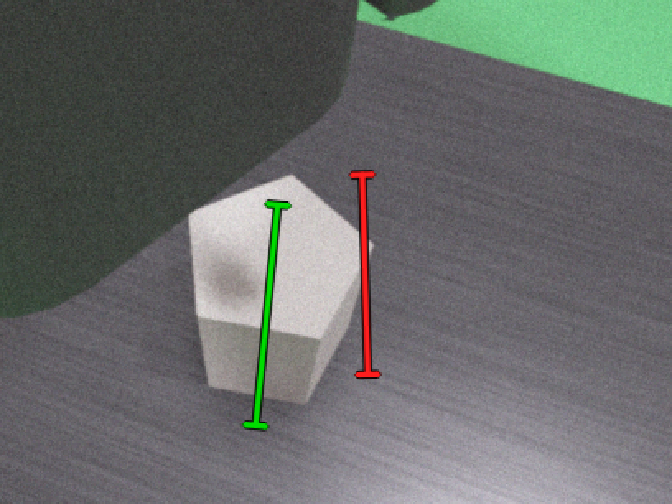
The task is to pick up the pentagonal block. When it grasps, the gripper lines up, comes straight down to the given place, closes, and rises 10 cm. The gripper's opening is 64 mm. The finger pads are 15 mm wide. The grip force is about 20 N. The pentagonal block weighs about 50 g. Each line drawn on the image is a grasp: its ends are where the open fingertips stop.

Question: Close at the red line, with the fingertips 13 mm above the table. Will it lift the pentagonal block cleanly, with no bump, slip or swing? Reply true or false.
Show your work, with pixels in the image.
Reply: Open fingertips: [367, 374] and [362, 174]
Way in: clear.
The fingers overlap it by 32 mm from their tips.
They only catch its edge, so the first finger pushes it aside.
Answer: false
